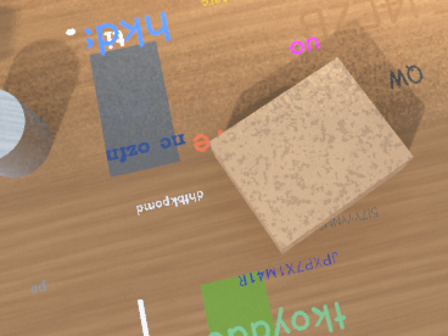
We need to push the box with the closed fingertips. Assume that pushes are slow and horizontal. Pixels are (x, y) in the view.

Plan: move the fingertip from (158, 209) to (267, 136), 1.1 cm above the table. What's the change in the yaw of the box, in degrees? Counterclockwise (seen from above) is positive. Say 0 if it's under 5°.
-36
